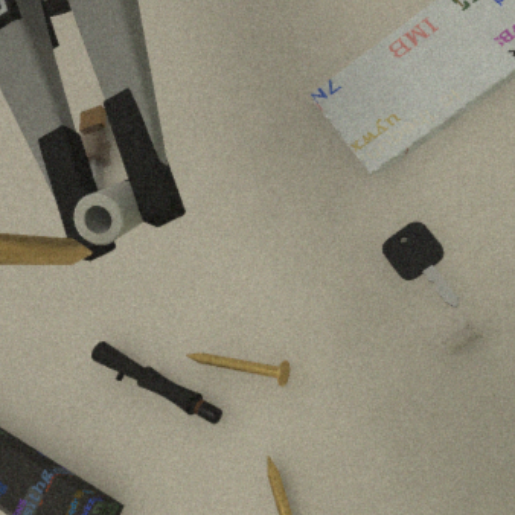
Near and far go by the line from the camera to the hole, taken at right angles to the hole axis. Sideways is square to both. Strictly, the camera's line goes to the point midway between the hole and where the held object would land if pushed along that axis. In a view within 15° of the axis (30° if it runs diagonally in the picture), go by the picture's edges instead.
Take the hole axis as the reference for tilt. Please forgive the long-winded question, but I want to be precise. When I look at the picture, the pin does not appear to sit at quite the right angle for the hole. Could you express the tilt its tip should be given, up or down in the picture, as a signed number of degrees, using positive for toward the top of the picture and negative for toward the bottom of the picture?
+17°
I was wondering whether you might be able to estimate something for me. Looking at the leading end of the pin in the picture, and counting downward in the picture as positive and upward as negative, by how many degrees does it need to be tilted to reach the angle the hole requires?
-17°
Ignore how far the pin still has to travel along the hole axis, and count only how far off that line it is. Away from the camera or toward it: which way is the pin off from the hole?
away
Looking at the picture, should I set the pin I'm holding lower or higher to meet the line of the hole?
higher
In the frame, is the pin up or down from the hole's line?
It's down from the line in the frame.
